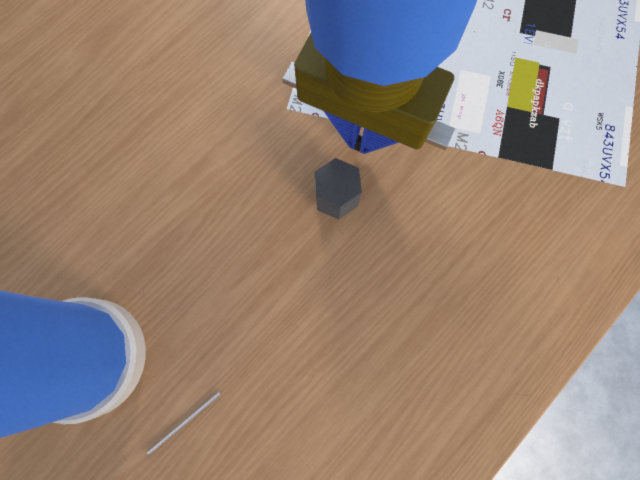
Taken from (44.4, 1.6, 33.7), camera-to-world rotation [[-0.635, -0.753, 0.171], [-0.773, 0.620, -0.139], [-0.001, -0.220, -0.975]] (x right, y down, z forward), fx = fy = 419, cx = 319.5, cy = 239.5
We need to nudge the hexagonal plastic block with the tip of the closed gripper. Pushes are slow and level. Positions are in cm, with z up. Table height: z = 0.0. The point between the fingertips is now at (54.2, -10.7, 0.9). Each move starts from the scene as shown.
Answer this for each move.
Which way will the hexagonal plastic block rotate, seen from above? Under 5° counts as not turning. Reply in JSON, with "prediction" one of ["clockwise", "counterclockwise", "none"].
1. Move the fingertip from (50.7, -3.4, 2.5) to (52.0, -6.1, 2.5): {"prediction": "none"}
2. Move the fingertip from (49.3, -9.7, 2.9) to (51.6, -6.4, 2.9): {"prediction": "clockwise"}
